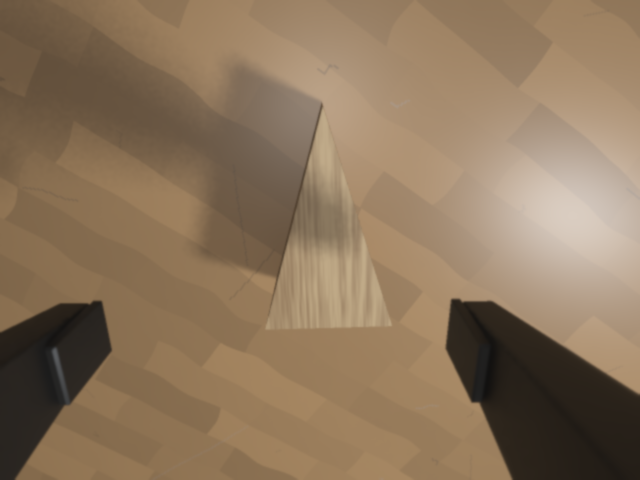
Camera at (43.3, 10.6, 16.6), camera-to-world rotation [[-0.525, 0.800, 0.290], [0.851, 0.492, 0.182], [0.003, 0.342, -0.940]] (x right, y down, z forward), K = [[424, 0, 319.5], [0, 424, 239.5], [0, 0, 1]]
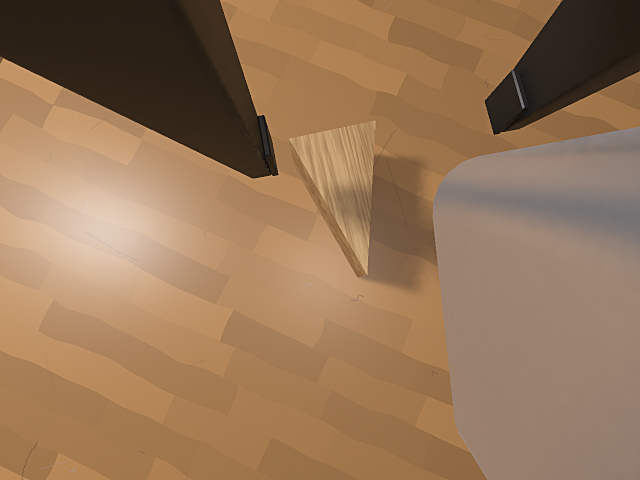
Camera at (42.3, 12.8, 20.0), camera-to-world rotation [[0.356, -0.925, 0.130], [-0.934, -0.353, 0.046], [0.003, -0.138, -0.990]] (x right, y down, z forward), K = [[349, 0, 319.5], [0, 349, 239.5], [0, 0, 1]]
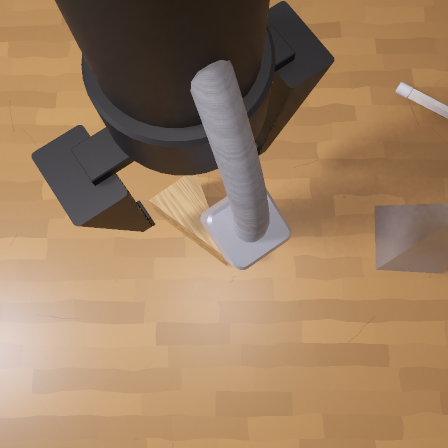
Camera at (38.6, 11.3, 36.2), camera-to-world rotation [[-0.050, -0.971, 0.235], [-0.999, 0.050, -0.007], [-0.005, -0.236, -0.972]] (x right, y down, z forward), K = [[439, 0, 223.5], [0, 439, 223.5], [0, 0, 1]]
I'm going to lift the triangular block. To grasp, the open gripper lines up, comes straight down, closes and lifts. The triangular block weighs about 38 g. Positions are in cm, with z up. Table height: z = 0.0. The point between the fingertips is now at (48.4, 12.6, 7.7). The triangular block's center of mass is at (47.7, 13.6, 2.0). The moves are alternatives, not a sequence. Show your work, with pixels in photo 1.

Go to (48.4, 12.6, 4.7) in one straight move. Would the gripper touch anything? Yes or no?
Path of the gripper's tip: (277, 324) to (286, 272)
Height above the table: 7.7 cm to 4.7 cm
Nothing is in the way.
Answer: No

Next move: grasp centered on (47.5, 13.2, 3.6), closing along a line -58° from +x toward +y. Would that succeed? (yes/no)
Open fingertips: (197, 247) and (443, 246)
Their height above the table: 3.6 cm
Way in: clear.
The fingers overlap it by 0.5 cm from their tips.
Width at the pads: 2.9 cm
Once gripped, the pads press on it about 15° from head-on.
Weight: about 38 g
Center of mass: (325, 240), 0.3 cm horizontally from the middle of where it's gripped
The pads can hold that.
Answer: yes

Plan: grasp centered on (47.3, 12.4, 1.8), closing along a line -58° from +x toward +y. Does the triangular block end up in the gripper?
Open fingertips: (193, 214) and (416, 213)
Their height above the table: 1.8 cm
Way in: clear.
The fingers overlap it by 2.3 cm from their tips.
Width at the pads: 2.5 cm
Once gripped, the pads press on it about 15° from head-on.
Weight: about 38 g
Center of mass: (325, 240), 1.0 cm horizontally from the middle of where it's gripped
The pads can hold that.
Answer: Yes.

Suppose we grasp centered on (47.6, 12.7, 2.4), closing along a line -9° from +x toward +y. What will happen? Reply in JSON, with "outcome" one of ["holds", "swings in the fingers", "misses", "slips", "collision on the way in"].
Open fingertips: (237, 306) and (386, 141)
Their height above the table: 2.4 cm
Way in: clear.
The fingers overlap it by 1.7 cm from their tips.
Width at the pads: 4.5 cm
Once gripped, the pads press on it about 15° from head-on.
Weight: about 38 g
Center of mass: (325, 240), 0.8 cm horizontally from the middle of where it's gripped
The pads can hold that.
Answer: {"outcome": "holds"}

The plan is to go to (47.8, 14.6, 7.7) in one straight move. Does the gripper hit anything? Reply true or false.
Path of the gripper's tip: (277, 324) to (362, 347)
Height above the table: 7.7 cm to 7.7 cm
Nothing is in the way.
Answer: false

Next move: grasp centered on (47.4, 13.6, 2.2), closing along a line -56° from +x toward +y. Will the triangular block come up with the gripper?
Open fingertips: (217, 241) and (443, 233)
Their height above the table: 2.2 cm
Way in: clear.
The fingers overlap it by 1.9 cm from their tips.
Width at the pads: 3.1 cm
Once gripped, the pads press on it about 15° from head-on.
Weight: about 38 g
Center of mass: (325, 240), 0.2 cm horizontally from the middle of where it's gripped
The pads can hold that.
Answer: Yes.

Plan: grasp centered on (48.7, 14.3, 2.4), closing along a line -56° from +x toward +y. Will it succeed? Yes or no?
Open fingertips: (219, 280) and (439, 272)
Their height above the table: 2.4 cm
Way in: clear.
The fingers overlap it by 1.7 cm from their tips.
Width at the pads: 3.9 cm
Once gripped, the pads press on it about 15° from head-on.
Weight: about 38 g
Center of mass: (325, 240), 1.3 cm horizontally from the middle of where it's gripped
The pads can hold that.
Answer: Yes

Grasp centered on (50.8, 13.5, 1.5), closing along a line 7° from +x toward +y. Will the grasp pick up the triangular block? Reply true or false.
Open fingertips: (244, 373) and (324, 207)
Their height above the table: 1.5 cm
Way in: a finger hits the triangular block at (347, 232).
Answer: false
